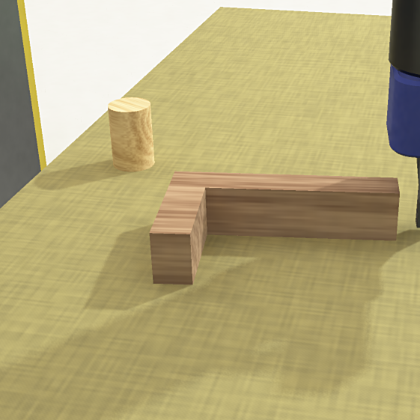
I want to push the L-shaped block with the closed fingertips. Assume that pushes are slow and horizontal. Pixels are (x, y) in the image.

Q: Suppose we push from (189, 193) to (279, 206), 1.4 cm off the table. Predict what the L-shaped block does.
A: It slides along with almost no turn.
